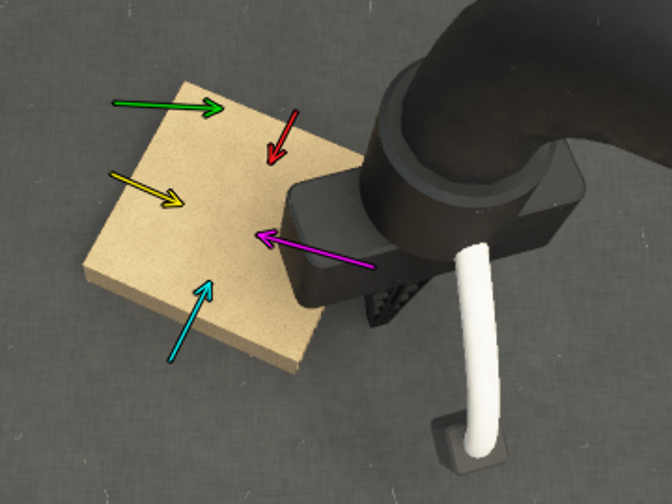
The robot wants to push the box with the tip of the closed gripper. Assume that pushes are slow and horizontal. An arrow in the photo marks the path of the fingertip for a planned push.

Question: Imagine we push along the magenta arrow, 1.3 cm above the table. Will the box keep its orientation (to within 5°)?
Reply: Yes
